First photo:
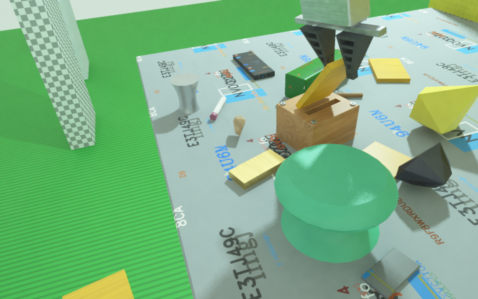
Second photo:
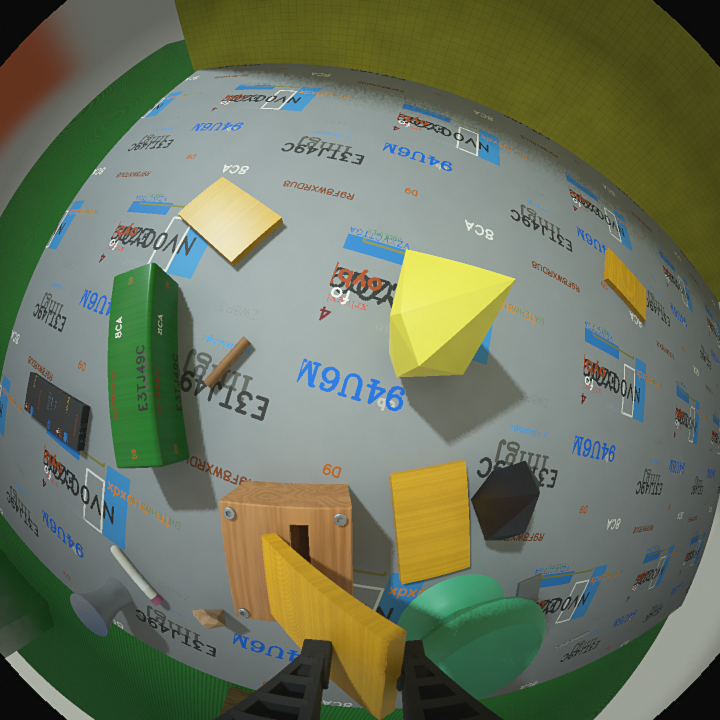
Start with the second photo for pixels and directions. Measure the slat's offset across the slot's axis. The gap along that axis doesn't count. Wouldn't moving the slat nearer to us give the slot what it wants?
Yes

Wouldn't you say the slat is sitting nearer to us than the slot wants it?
No

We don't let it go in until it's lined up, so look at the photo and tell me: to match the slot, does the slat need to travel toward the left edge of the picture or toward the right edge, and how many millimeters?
Toward the right edge, 13 mm

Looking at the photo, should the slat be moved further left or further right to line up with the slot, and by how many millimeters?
Further right, 13 mm

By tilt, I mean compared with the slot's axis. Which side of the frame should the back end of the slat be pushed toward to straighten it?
Left

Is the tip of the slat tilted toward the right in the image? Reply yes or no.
no

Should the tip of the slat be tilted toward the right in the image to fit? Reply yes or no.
yes
